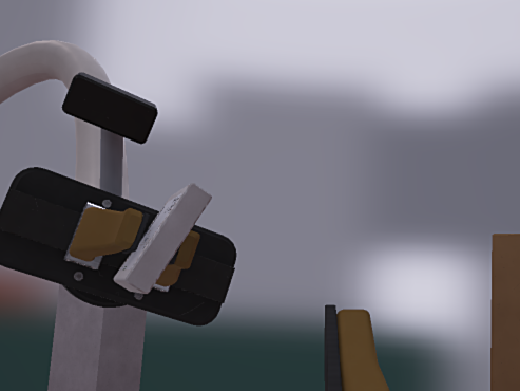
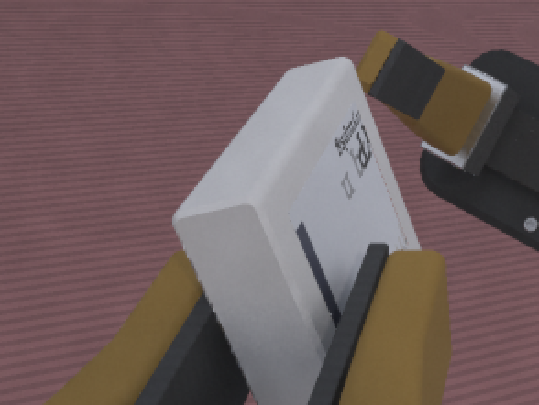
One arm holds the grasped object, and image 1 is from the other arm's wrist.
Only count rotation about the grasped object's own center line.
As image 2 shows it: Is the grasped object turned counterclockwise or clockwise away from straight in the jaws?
counterclockwise
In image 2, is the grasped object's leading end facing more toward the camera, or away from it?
away
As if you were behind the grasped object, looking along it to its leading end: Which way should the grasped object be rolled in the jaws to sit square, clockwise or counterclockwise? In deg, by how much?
14 deg clockwise
